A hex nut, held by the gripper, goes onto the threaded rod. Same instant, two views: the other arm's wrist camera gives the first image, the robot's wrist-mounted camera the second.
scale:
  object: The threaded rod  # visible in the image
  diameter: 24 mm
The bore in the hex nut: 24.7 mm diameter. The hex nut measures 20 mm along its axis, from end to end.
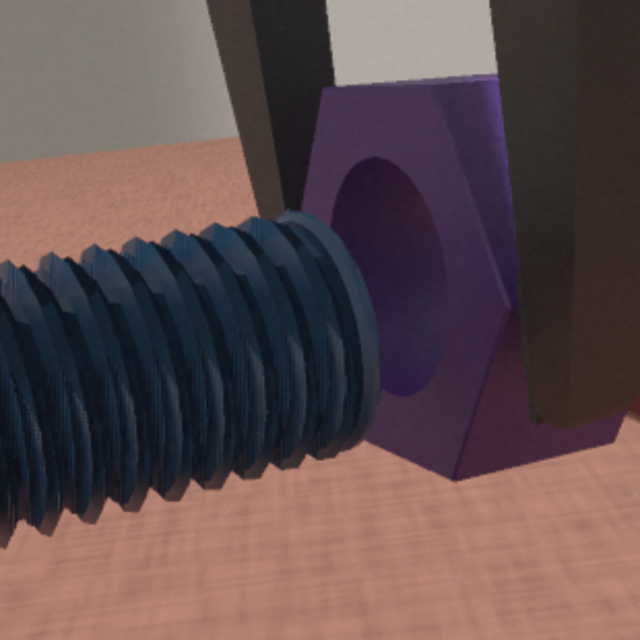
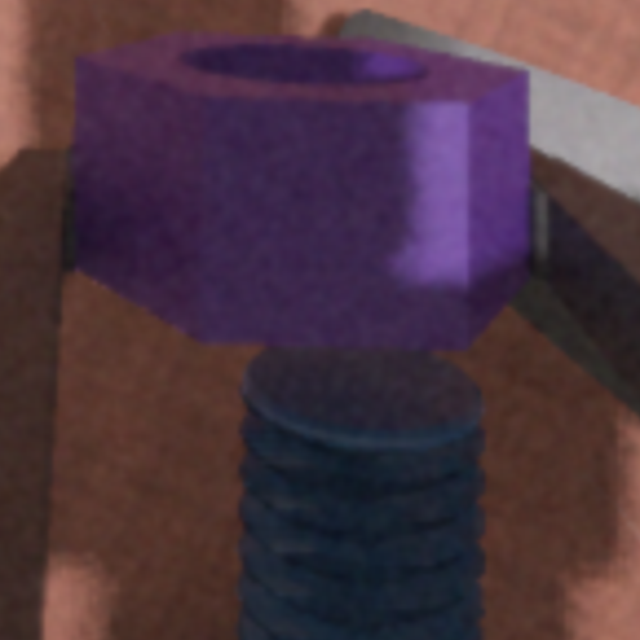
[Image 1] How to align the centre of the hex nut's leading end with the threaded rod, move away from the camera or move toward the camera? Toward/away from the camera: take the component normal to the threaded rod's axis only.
Toward

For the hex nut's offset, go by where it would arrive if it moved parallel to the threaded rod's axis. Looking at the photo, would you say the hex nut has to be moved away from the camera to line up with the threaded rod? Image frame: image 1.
No

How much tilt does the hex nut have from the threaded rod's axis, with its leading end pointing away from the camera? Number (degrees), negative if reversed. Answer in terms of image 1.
0

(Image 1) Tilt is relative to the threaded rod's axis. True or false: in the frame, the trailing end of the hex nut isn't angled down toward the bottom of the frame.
False

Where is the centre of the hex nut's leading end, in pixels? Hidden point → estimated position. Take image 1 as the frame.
[384, 278]

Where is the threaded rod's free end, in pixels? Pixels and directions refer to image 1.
[324, 331]

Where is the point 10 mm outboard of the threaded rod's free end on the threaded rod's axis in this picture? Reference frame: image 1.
[413, 311]

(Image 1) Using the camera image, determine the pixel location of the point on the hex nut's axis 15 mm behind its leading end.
[505, 259]

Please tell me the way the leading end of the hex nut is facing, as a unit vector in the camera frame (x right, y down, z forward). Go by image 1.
[-0.87, 0.18, -0.45]

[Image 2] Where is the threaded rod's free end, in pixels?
[360, 378]

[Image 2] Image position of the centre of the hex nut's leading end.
[299, 275]

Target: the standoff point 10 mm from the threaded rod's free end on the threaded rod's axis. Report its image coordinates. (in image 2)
[362, 275]

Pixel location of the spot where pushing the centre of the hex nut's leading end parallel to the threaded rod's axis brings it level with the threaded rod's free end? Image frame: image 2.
[297, 387]

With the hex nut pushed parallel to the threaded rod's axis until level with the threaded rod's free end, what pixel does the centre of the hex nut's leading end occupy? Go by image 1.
[291, 298]
